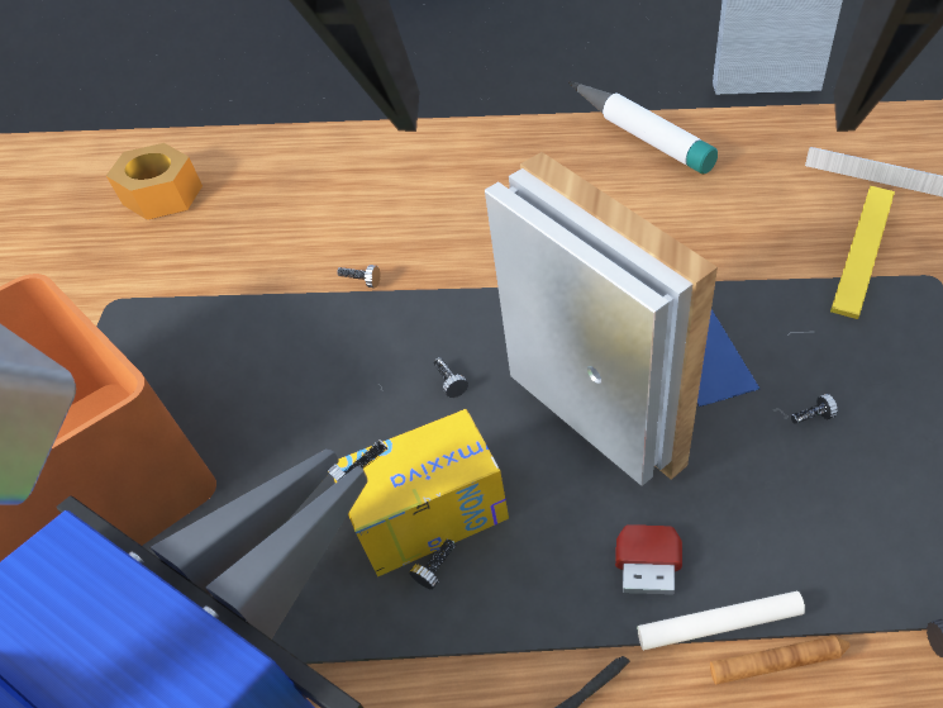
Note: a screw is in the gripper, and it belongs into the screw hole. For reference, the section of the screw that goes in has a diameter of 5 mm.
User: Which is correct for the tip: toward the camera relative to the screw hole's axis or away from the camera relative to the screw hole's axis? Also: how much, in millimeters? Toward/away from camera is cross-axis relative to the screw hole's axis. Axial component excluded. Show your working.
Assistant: Tip at (383, 444), screw hole at (594, 374)
Gap along the axis ≈ 80.6 mm
Pushed straight in, it lands at (549, 329)
Its miss has a component of 9.9 px away from the camera
Scale that way ≈ 1.1 px/mm
Offset = 9.9 / 1.1 = 9.0 mm
Final answer: away, 9.0 mm
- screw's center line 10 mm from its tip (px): (362, 462)
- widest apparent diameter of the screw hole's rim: 15 px
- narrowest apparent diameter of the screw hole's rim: 7 px
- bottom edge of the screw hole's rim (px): (598, 380)
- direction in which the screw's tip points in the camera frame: [0.69, -0.66, 0.30]
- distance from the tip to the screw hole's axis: 26.3 mm
